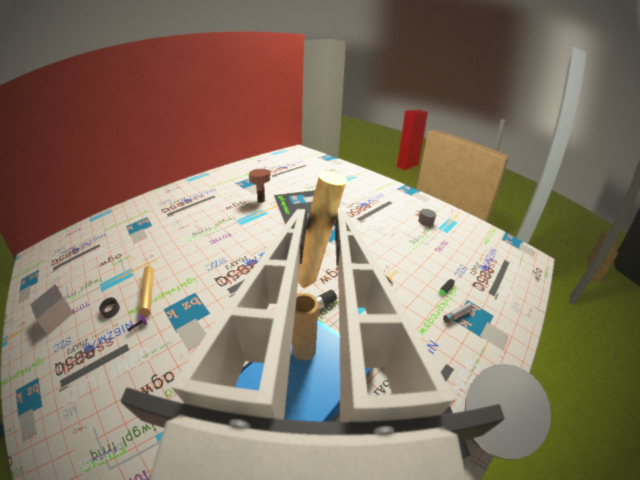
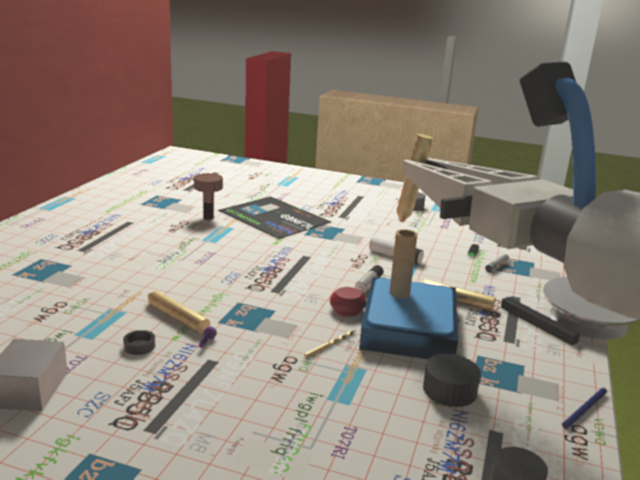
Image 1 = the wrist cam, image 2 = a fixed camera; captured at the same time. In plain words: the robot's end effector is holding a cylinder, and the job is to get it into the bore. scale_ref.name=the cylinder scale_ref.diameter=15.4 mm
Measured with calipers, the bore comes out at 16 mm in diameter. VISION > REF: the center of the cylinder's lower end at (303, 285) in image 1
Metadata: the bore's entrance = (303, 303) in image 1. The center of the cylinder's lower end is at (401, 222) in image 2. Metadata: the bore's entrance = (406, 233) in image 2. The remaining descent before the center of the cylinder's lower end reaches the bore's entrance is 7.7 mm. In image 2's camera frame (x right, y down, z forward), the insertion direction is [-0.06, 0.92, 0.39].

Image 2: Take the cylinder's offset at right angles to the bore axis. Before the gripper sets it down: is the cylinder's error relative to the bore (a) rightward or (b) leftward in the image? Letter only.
b

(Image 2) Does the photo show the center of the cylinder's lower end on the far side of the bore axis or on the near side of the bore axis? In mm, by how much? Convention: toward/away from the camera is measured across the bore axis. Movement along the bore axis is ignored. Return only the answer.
far side, 7.6 mm

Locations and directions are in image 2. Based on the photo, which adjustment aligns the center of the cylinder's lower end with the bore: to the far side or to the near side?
near side

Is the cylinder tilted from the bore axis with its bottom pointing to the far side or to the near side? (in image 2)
near side

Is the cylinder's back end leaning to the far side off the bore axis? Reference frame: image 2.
yes

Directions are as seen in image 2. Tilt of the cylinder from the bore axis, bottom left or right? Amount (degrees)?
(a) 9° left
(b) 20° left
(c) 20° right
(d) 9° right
a

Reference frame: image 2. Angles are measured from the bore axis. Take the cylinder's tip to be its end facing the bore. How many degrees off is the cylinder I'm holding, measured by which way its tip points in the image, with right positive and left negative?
-9°
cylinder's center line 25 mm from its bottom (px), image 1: (310, 259)
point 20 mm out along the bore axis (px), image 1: (303, 283)
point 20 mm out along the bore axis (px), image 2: (409, 213)
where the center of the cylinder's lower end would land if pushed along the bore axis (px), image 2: (400, 229)
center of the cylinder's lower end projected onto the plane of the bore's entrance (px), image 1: (303, 293)
